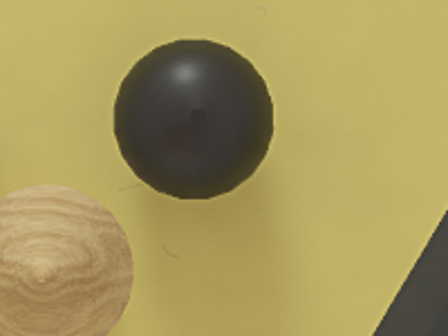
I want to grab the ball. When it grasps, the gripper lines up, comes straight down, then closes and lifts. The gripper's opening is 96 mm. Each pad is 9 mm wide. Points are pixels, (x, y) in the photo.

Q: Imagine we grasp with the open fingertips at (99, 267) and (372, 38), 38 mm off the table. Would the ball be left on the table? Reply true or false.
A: true
